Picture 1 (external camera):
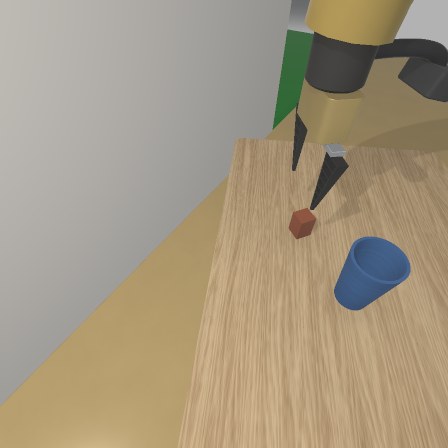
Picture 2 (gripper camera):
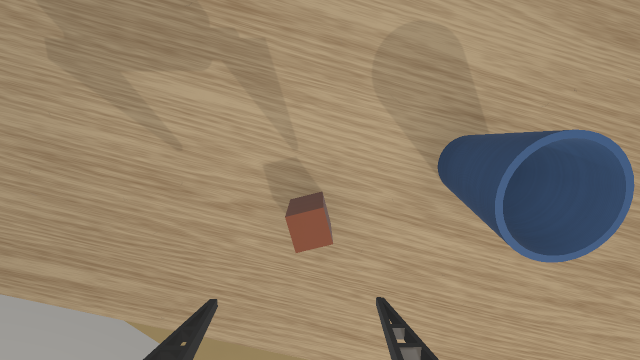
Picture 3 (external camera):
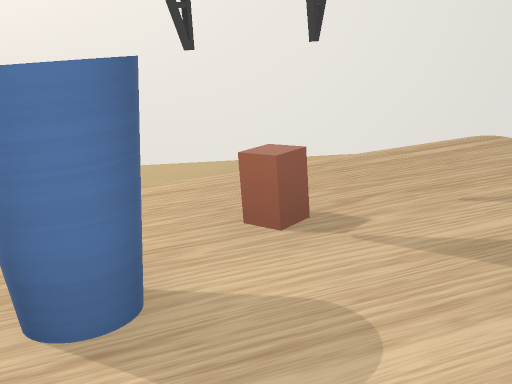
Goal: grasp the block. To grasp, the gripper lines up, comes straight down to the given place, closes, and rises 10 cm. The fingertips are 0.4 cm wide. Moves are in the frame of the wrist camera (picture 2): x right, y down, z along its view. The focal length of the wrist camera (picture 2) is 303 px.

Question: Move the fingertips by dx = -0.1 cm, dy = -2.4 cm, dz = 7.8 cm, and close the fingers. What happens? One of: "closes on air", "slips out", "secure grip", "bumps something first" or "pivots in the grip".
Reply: secure grip

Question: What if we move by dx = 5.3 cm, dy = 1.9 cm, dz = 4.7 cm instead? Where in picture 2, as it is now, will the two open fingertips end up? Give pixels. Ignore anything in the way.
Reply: (328, 302) and (447, 301)

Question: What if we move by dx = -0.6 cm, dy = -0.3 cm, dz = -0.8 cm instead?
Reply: (197, 303) and (365, 301)
